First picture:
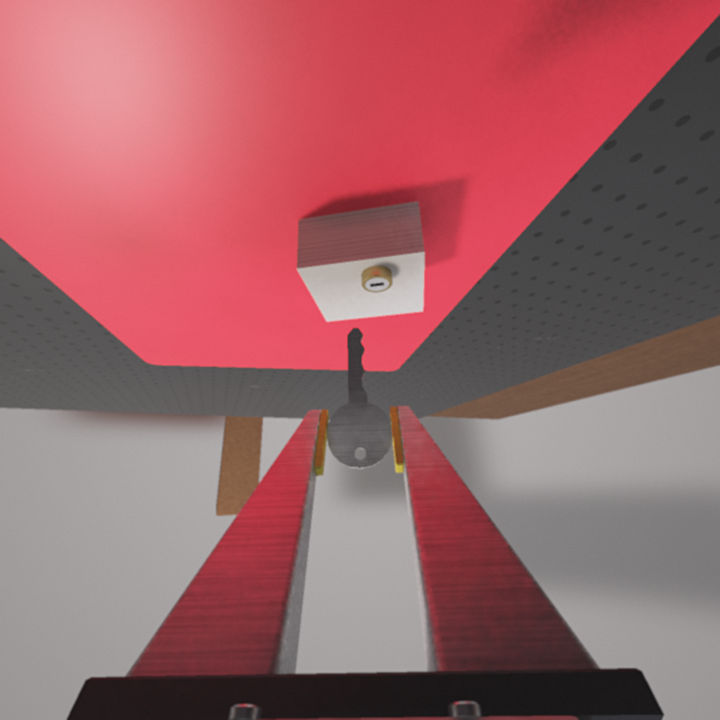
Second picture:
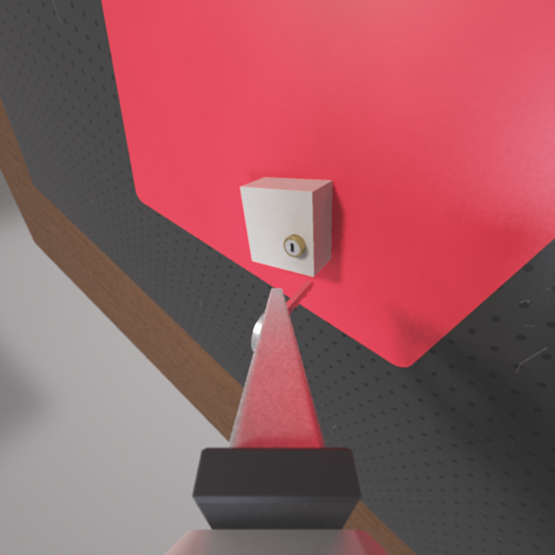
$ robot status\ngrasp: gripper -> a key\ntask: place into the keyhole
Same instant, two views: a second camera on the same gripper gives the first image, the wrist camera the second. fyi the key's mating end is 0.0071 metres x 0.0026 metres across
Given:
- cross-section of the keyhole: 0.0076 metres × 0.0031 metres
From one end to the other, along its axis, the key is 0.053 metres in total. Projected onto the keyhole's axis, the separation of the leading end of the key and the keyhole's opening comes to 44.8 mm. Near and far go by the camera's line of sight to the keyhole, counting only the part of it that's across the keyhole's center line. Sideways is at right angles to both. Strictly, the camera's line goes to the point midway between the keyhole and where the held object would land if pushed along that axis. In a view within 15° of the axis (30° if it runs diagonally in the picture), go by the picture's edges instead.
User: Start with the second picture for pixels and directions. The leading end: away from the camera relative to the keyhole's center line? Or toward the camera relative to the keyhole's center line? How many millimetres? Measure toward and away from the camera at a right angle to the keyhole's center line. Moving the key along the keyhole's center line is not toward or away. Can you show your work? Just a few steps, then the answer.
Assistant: The second picture: leading end at (311, 283), keyhole at (292, 247)
The first picture: leading end at (355, 329), keyhole at (377, 284)
Let g be the gap along the axis, d the offset away from the second picture's camera, and s the offset downward in the second picture
s ≈ 25.3 mm
In the second picture it looks 3.9 mm out along the axis: 0.66 g + 0.75 d - 0.07 s = 3.9
In the first picture it looks -9.5 mm across the axis (right is positive): 0.79 d + 0.61 s = -9.5
Solving: g = 44.5 mm, d = -31.6 mm
So: 31.6 mm toward

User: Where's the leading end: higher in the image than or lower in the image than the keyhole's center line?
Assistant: Lower

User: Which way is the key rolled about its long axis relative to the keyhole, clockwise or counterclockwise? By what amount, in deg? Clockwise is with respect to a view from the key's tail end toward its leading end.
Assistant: 6 degrees clockwise

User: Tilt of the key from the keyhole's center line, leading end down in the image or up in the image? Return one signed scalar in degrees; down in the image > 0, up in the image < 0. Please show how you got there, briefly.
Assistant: Leading end at (311, 283)
50 mm back along its center line: (258, 343)
If it were straight, that would be at (256, 342)
The difference has a component of 1.6 px down in the image
At about 2.35 px/mm, that's 1.6 / 2.35 = 0.7 mm
Its tail end leans asin(0.7 / 50) = 1° that way, so its leading end points up in the image
So: -1
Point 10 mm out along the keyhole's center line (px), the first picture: (378, 300)
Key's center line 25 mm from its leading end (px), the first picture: (358, 389)
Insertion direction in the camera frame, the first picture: [-0.03, -0.94, 0.35]
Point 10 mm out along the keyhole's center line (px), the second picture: (285, 253)
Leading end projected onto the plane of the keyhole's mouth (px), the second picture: (342, 249)
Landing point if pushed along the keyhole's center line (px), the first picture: (352, 237)

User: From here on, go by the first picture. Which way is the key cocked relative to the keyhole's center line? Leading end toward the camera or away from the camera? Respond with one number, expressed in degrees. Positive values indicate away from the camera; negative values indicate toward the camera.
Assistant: 1

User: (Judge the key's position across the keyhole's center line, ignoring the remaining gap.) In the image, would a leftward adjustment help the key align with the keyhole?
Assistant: No

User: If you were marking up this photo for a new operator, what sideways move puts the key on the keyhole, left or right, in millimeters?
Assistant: Right, 10.8 mm
